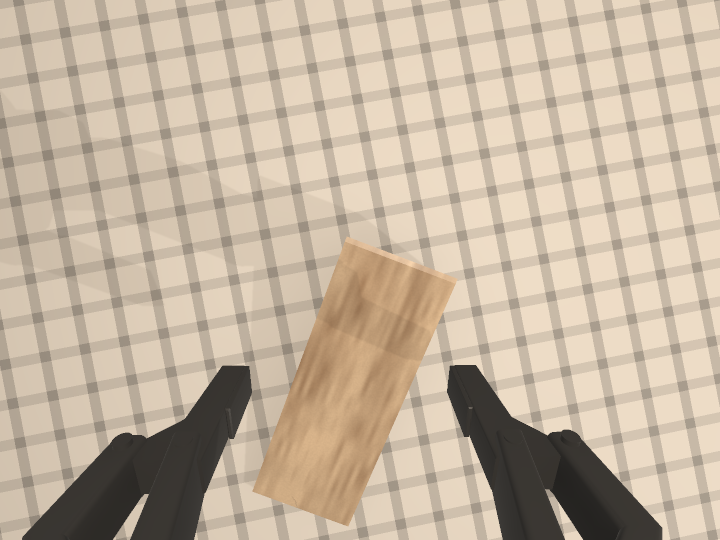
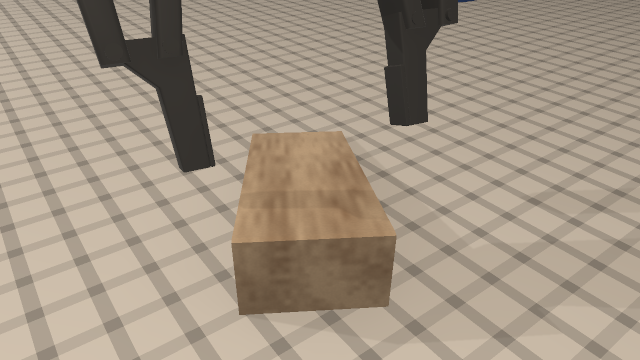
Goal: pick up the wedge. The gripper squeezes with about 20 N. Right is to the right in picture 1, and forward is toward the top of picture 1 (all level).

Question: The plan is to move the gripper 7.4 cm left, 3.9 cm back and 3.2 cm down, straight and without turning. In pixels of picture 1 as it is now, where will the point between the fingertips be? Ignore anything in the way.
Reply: [181, 446]

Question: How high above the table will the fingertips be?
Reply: -0.1 cm

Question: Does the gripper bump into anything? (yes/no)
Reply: yes

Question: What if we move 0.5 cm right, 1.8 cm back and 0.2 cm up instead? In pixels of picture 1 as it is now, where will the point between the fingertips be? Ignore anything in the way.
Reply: [363, 432]

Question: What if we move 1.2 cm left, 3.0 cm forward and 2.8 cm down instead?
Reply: [322, 291]

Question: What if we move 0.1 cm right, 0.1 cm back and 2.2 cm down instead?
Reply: [351, 365]
